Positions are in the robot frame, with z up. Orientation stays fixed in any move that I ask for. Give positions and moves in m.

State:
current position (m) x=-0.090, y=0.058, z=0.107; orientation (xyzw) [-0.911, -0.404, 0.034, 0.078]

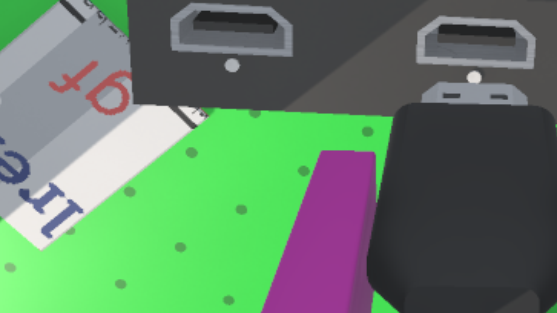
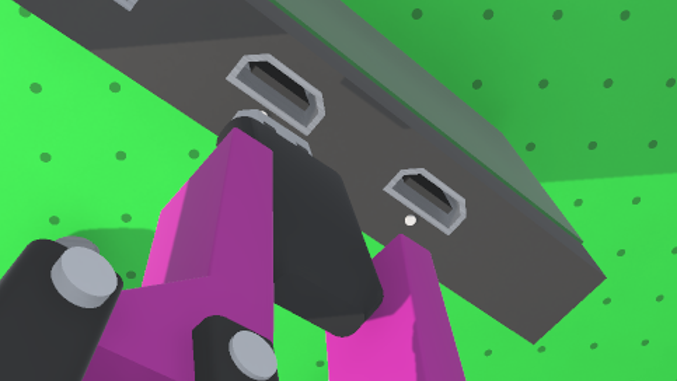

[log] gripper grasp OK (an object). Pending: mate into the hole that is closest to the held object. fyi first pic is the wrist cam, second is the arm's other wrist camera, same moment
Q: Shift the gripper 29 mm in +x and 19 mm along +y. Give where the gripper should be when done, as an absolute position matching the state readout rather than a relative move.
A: x=-0.061, y=0.077, z=0.107
